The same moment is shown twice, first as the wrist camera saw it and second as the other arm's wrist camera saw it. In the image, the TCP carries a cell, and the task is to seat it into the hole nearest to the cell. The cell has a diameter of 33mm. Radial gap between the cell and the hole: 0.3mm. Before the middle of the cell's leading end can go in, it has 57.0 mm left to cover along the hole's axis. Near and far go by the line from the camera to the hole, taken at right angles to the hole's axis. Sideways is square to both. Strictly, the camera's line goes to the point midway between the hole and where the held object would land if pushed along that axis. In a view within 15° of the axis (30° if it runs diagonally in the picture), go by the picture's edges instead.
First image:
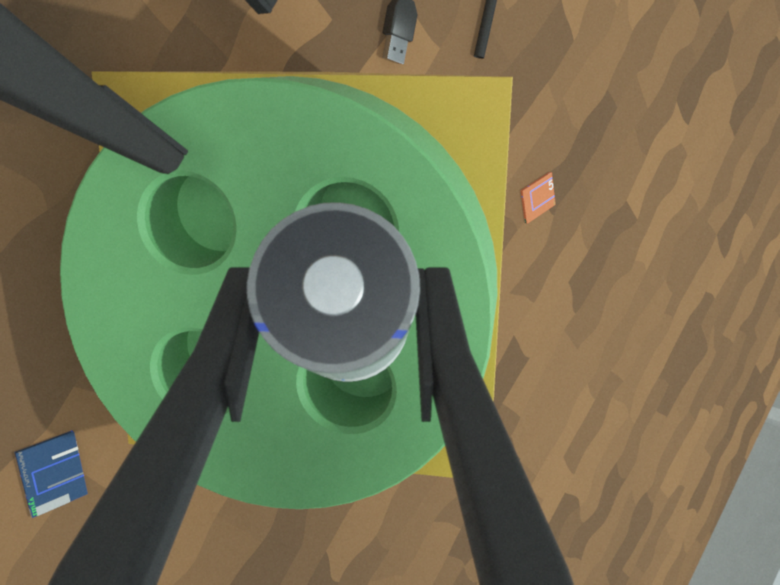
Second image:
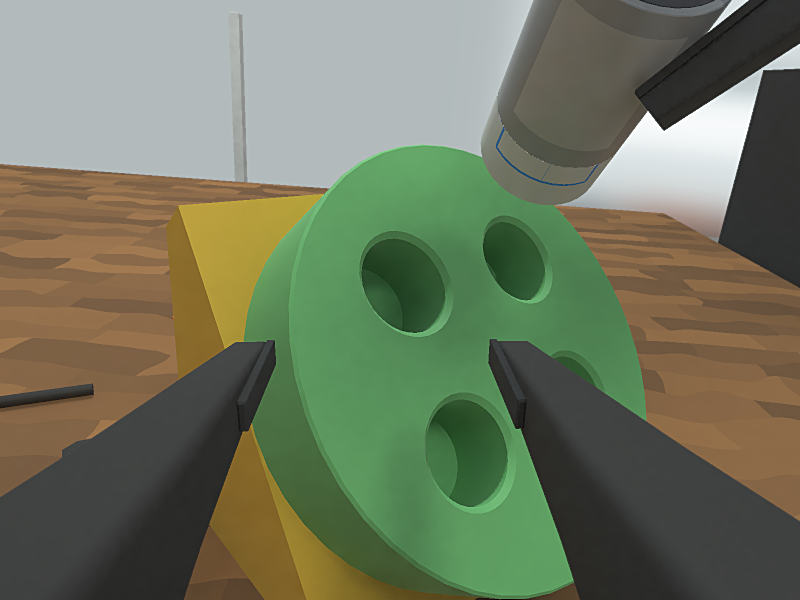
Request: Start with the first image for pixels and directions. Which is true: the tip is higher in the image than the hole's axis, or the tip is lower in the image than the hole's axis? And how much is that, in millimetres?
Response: 11.7 mm lower
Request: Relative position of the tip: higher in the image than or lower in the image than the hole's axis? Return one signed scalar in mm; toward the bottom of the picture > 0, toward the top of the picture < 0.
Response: +11.7
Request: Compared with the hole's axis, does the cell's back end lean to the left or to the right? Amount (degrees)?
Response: 9° right
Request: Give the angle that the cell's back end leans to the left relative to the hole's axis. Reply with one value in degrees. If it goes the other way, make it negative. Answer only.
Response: -9
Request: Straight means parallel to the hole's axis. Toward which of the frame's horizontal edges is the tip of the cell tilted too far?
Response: Toward the bottom edge
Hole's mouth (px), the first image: [345, 231]
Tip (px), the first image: [348, 320]
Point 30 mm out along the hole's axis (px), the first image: [322, 252]
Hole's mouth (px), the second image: [408, 282]
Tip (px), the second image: [539, 153]
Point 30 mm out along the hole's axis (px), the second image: [466, 245]
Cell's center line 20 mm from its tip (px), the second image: [567, 103]
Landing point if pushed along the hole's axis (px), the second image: [419, 239]
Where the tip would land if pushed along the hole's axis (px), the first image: [385, 266]
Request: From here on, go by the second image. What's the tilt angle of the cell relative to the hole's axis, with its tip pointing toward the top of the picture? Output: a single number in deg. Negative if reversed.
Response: -16
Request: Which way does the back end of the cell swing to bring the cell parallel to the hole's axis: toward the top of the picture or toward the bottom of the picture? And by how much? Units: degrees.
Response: 16° down
